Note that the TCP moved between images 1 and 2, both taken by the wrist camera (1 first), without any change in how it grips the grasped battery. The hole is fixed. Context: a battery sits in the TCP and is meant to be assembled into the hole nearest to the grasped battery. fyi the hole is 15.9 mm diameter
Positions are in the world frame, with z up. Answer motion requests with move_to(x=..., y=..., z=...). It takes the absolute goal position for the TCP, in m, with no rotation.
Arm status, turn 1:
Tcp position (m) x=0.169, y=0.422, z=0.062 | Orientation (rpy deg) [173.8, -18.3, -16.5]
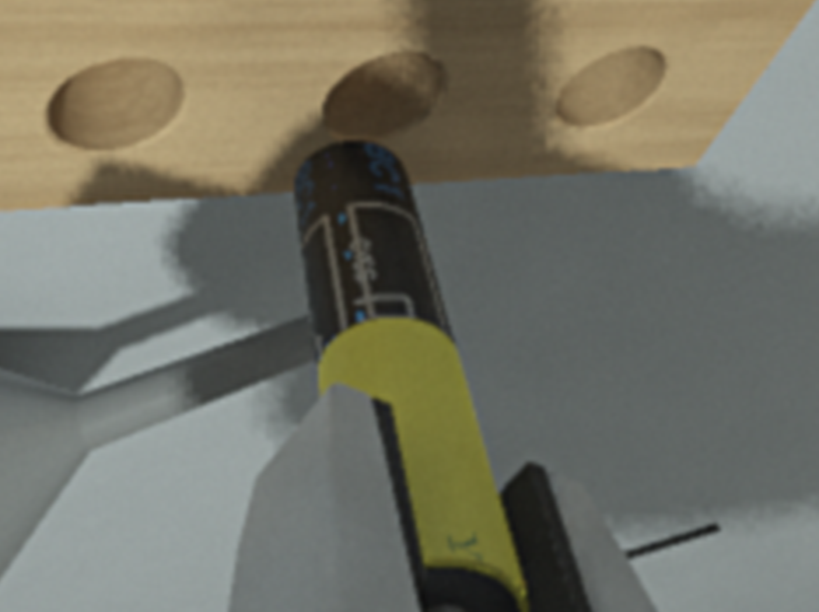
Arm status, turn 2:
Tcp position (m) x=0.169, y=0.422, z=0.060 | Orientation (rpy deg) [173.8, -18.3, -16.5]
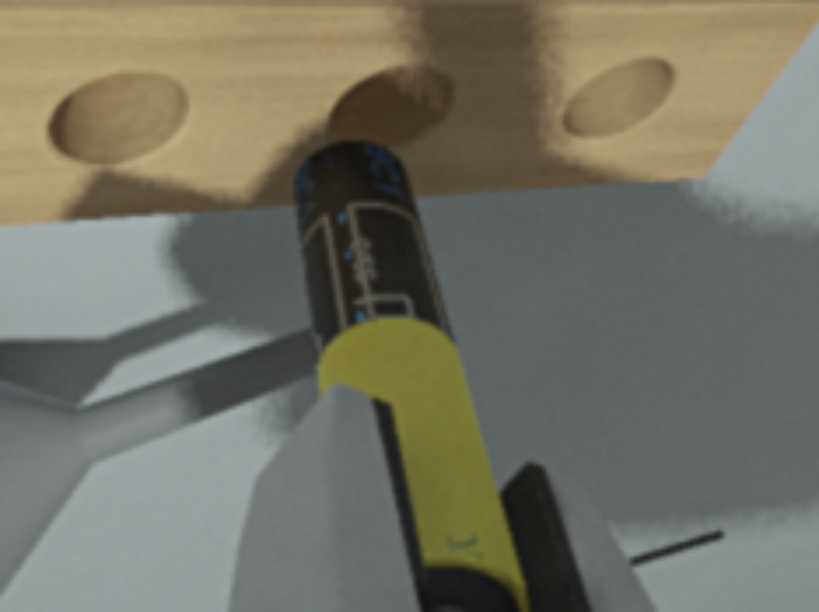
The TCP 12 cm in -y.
move_to(x=0.169, y=0.302, z=0.060)
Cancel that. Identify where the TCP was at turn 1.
x=0.169, y=0.422, z=0.062
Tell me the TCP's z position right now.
0.060
